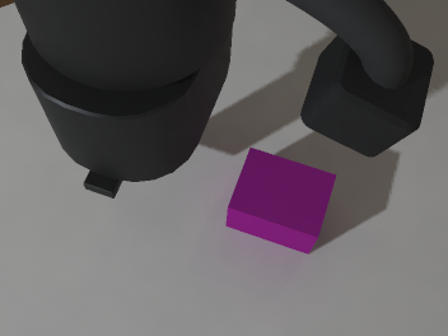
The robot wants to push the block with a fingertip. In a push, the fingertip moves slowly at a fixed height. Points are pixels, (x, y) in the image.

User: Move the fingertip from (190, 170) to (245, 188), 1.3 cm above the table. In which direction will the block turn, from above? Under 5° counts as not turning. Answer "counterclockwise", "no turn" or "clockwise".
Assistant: no turn
